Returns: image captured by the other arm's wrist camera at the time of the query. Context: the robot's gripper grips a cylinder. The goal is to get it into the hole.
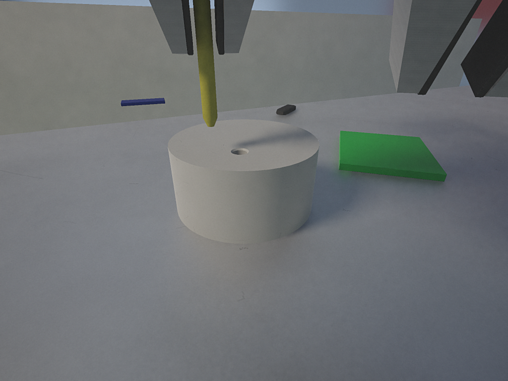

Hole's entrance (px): (239, 151)
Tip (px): (210, 126)
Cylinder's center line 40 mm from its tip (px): (203, 23)
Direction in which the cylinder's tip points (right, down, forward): [0.01, 0.90, 0.44]
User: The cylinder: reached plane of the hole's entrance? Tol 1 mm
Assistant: No
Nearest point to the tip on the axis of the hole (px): (239, 127)
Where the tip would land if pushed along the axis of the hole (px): (212, 150)
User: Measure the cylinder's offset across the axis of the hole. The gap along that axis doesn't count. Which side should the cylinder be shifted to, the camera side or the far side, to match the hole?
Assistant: The camera side, 2 mm.
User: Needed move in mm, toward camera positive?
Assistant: 2 mm
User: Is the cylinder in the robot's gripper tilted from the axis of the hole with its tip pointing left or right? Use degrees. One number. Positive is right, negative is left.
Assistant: 0
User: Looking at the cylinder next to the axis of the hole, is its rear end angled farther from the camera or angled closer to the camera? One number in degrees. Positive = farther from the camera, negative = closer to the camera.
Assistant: 3
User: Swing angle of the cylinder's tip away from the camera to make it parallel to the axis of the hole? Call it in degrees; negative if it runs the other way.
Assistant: 3
